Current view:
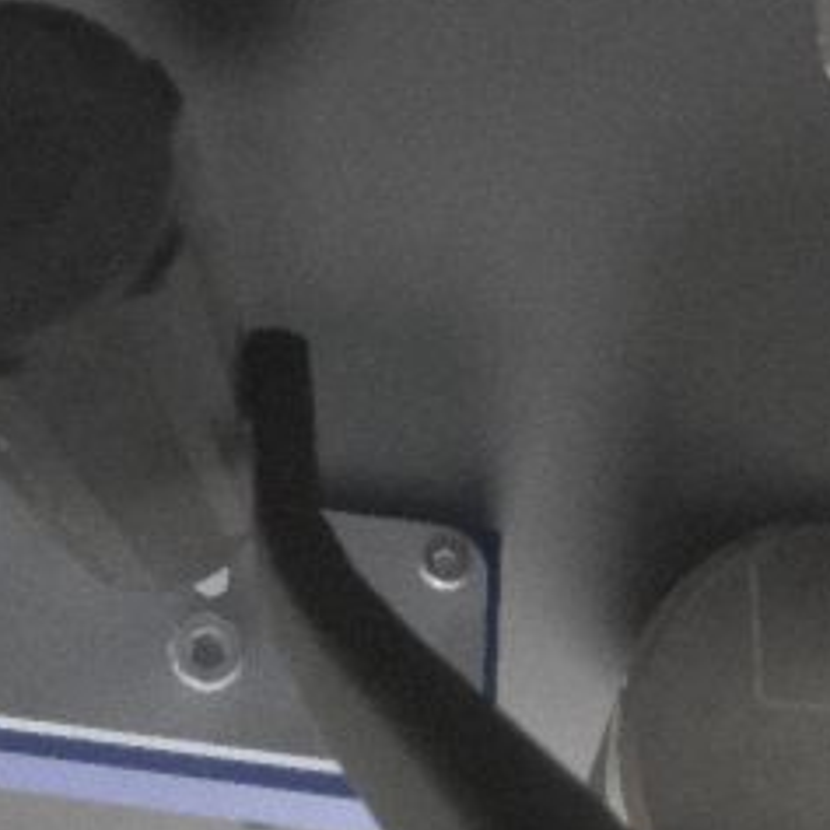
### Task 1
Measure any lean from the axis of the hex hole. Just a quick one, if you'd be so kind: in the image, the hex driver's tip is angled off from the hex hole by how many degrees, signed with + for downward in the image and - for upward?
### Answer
-5°
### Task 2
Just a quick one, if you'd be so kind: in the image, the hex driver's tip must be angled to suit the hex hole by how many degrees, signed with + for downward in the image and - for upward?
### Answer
+5°
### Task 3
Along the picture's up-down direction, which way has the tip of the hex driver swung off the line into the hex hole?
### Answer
Upward
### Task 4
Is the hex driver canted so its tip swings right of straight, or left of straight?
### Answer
Right
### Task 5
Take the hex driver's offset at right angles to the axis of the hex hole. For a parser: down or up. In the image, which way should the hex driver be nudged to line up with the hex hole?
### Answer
down
